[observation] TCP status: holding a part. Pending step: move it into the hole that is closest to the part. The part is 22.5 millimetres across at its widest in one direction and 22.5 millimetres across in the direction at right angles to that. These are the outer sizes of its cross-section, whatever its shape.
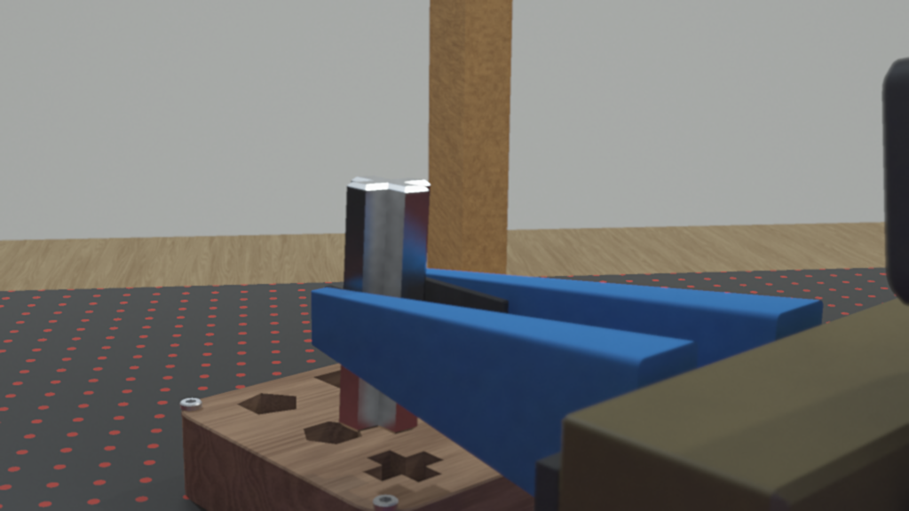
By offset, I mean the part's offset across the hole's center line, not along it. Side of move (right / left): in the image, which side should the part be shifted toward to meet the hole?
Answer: Right

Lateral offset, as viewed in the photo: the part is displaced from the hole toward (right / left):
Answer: Left

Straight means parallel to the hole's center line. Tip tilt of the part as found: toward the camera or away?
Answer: As found, the tip is tilted 2° toward the camera.

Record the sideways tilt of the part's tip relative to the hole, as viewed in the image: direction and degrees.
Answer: Left, 2°

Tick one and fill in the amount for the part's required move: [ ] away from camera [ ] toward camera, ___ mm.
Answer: Away from camera, 9.0 mm

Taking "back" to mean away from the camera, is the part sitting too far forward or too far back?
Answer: too far forward
